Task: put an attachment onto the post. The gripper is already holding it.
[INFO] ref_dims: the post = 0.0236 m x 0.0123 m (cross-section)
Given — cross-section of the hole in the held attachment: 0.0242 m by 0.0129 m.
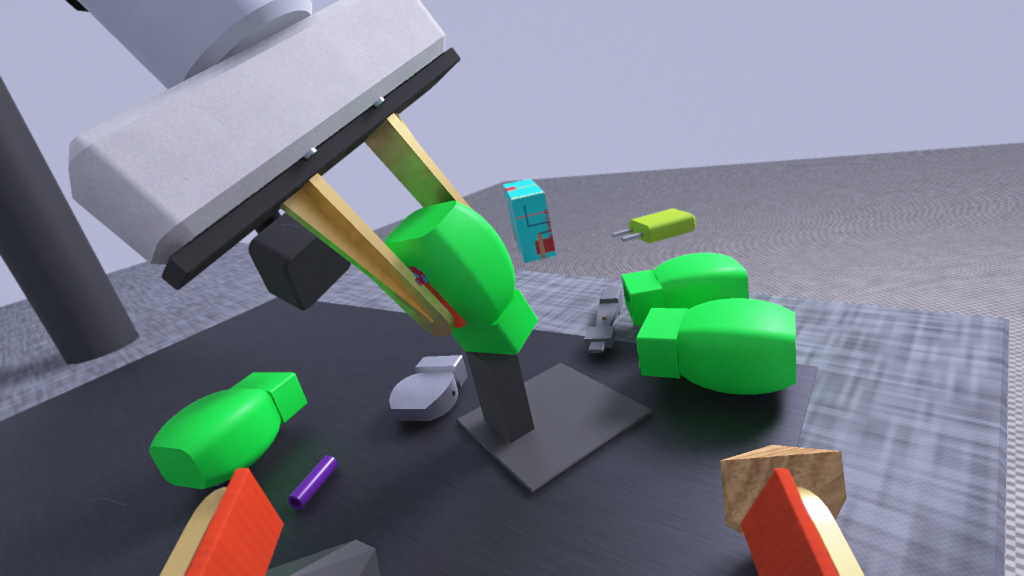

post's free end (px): [490, 351]
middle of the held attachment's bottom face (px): [500, 335]
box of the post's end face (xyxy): [465, 338, 517, 367]
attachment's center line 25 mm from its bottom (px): [470, 292]
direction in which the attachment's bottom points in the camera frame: [0.47, 0.73, 0.49]
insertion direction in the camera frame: [0.21, 0.92, 0.35]
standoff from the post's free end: 5 mm
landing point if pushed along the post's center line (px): [503, 345]
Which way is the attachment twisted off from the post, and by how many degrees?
Counterclockwise, 20°
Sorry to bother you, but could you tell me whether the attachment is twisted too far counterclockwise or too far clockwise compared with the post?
Counterclockwise
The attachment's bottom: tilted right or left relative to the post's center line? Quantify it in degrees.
18 deg right
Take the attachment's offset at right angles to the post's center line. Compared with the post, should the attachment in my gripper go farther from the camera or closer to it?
It should go closer to the camera.
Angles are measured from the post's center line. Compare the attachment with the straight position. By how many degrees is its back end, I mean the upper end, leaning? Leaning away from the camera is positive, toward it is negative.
-9°
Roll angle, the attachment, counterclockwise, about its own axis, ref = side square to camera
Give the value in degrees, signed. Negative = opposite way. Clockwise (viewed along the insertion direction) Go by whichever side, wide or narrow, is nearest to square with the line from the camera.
36
